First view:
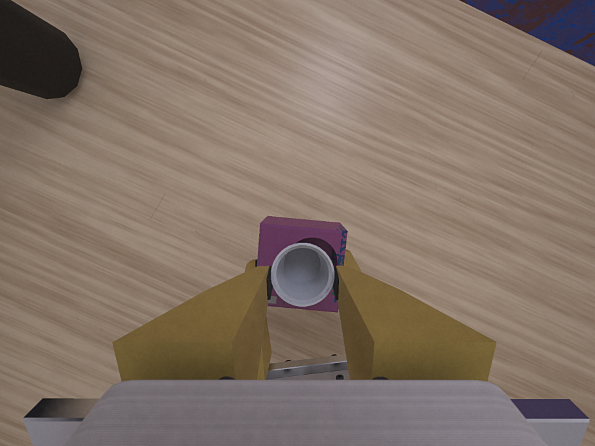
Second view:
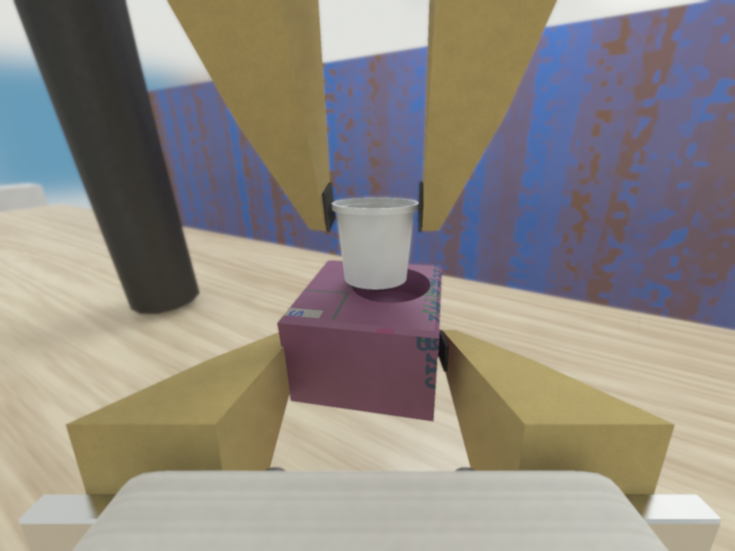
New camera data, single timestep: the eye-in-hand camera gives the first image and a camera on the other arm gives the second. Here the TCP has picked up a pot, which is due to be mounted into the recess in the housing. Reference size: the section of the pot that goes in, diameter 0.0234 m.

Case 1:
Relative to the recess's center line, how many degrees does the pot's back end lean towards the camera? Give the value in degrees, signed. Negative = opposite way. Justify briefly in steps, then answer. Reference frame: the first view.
If it were straight, the pot would be seen about 17° from end-on
It's seen about 11° from end-on
Its back end leans 17 - 11 = 6° closer to the camera, so its leading end points farther from the camera
=> 6
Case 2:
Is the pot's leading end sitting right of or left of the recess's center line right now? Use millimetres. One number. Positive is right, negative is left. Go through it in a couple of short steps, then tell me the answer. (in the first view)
Leading end at (302, 263), recess at (312, 262)
Gap along the axis ≈ 2.3 mm
Pushed straight in, it lands at (302, 262)
Its miss has a component of 9.9 px left
Scale that way ≈ 1.69 px/mm
Offset = 9.9 / 1.69 = 5.9 mm
=> -5.9
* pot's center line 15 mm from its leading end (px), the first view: (302, 269)
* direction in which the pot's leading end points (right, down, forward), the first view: [0.00, -0.03, 1.00]
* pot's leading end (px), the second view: (375, 277)
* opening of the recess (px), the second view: (390, 283)
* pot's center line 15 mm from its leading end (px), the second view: (375, 239)
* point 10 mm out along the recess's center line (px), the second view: (390, 259)
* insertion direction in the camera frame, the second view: [0.03, 0.91, 0.42]
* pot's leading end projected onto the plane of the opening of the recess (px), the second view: (375, 283)
